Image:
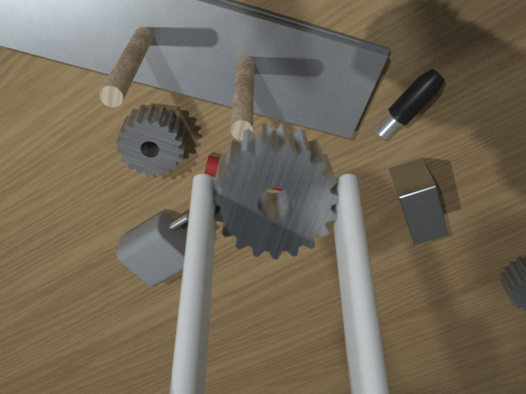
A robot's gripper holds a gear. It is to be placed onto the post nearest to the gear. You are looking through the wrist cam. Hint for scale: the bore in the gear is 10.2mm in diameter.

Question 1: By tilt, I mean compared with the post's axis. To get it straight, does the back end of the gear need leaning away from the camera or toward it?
Away from the camera
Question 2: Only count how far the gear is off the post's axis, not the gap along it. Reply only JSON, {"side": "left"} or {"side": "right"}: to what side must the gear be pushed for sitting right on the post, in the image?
{"side": "left"}
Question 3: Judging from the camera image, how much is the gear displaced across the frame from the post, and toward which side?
12 mm toward the right
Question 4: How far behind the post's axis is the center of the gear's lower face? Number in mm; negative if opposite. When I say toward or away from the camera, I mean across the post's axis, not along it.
-9
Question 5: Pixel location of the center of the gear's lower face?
[273, 178]
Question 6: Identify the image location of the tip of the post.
[241, 130]
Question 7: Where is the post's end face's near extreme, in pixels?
[241, 120]
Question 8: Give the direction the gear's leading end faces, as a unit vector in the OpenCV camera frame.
[-0.01, -0.42, 0.91]
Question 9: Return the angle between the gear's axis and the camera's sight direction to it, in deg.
23°
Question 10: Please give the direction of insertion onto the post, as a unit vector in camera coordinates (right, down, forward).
[0.00, -0.59, 0.81]
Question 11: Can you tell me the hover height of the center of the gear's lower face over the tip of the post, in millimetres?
47 mm
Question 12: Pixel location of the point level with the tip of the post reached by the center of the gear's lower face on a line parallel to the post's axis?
[271, 109]
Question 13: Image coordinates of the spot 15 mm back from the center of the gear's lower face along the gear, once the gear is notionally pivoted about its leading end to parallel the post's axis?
[275, 207]
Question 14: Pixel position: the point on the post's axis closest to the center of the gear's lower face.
[237, 201]
